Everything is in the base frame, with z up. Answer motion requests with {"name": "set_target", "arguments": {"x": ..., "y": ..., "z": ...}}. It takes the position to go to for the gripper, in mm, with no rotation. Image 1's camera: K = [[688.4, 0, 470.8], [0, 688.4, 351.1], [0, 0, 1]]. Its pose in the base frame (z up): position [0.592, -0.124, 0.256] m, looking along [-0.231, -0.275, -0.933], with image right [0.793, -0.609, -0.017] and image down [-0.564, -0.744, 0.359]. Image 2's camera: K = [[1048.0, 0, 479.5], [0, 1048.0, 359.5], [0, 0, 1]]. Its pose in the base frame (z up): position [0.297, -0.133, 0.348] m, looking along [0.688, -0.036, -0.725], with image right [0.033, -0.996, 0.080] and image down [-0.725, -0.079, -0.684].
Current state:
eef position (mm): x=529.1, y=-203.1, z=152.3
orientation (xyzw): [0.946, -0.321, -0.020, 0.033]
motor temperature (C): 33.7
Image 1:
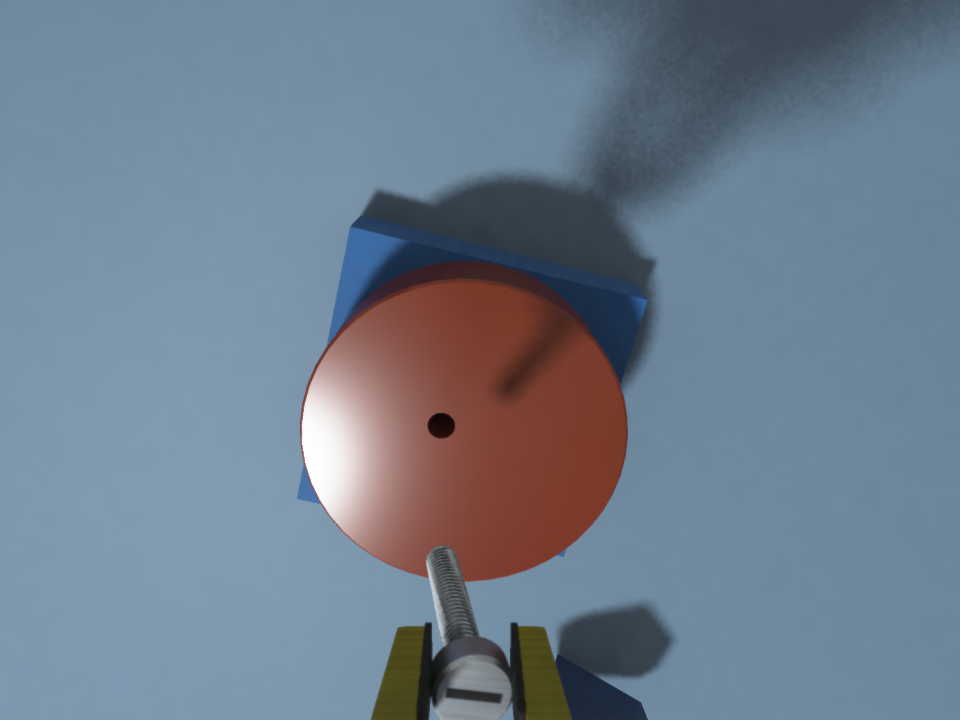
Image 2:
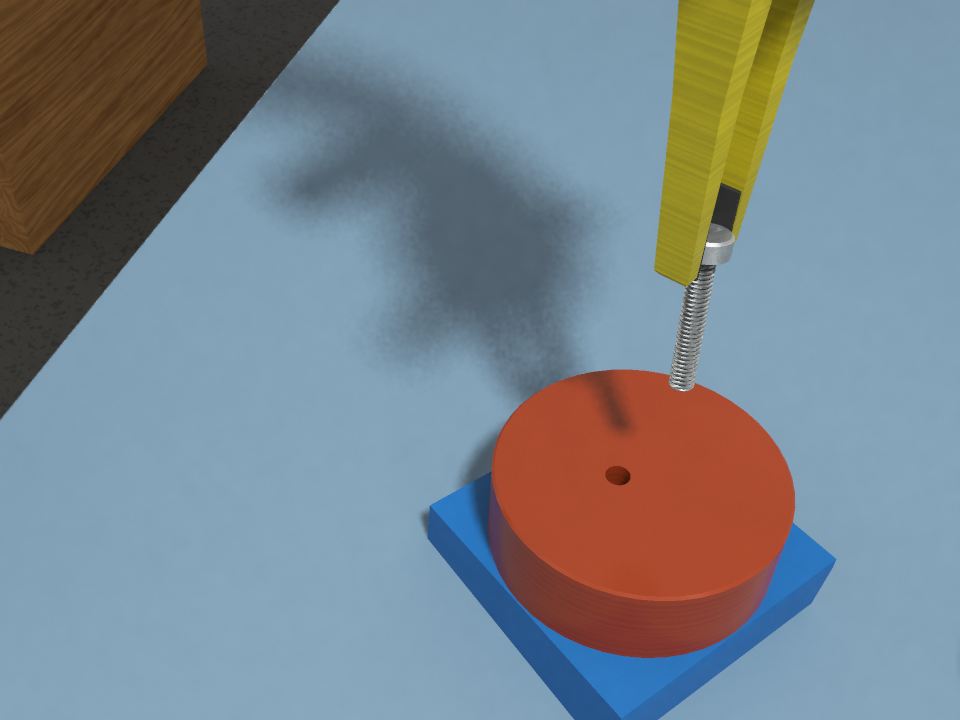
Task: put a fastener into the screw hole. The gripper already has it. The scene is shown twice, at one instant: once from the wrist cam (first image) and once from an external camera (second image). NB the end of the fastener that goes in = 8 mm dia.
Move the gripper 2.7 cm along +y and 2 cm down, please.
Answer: {"name": "set_target", "arguments": {"x": 529.1, "y": -176.1, "z": 132.3}}

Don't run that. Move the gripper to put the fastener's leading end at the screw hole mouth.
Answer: {"name": "set_target", "arguments": {"x": 533.1, "y": -193.0, "z": 99.5}}

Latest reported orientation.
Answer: [0.946, -0.321, -0.020, 0.033]
